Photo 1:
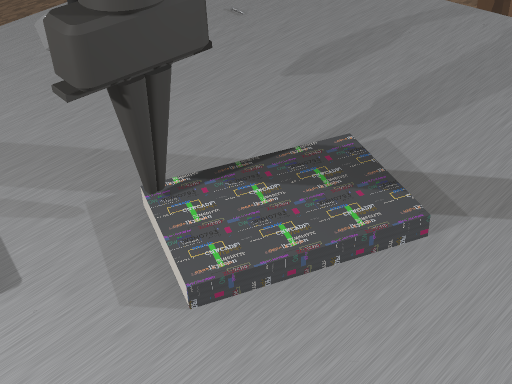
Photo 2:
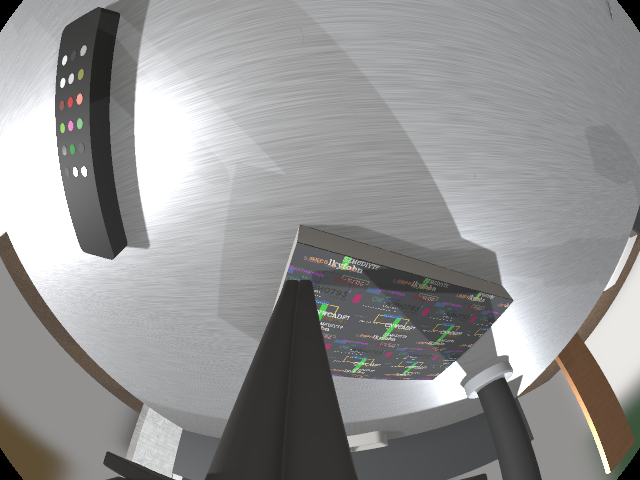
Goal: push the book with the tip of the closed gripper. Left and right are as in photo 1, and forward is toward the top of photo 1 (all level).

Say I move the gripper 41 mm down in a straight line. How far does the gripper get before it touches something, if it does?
About 7 mm
